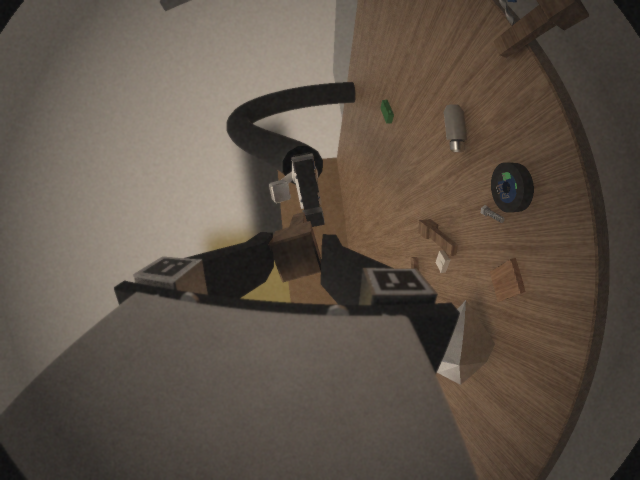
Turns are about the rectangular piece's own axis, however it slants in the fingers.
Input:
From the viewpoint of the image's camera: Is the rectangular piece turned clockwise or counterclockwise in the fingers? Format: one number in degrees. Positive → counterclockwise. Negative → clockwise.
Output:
17.4

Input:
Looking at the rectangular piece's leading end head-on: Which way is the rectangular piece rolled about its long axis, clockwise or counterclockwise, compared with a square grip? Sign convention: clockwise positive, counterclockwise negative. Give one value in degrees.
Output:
17.4

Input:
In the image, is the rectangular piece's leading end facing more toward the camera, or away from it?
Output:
Away
